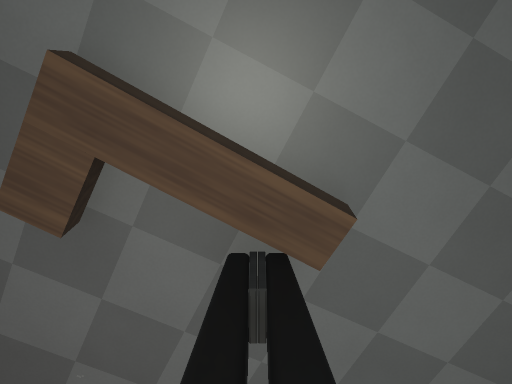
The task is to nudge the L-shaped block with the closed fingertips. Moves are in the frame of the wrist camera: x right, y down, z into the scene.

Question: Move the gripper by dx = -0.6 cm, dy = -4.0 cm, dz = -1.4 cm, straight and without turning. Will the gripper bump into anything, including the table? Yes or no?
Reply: Yes
